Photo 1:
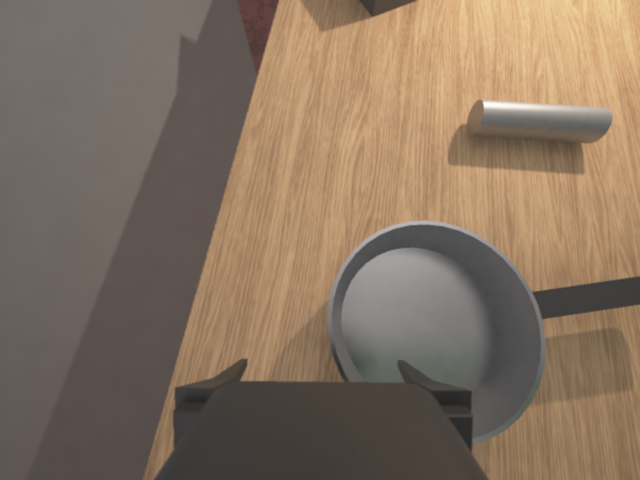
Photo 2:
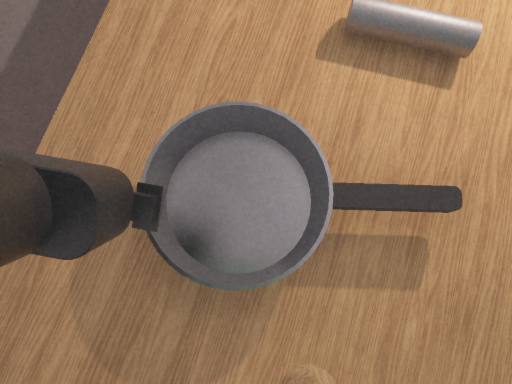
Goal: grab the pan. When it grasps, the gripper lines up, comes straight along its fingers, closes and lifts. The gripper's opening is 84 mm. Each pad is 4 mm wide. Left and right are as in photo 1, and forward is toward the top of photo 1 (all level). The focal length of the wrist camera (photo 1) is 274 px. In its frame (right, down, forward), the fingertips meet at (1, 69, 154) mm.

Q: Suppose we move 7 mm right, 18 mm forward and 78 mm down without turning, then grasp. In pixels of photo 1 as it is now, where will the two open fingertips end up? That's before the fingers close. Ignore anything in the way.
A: (281, 327) and (380, 328)

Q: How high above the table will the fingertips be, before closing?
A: 24 mm

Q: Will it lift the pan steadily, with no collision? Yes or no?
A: No

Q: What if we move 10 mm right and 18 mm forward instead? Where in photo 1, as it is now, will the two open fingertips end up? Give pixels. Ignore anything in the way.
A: (267, 328) and (412, 329)

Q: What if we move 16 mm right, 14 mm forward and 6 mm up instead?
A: (274, 336) and (426, 337)

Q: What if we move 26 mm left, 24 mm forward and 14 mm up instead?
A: (196, 317) and (352, 318)

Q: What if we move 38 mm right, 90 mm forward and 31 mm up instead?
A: (313, 190) and (466, 191)
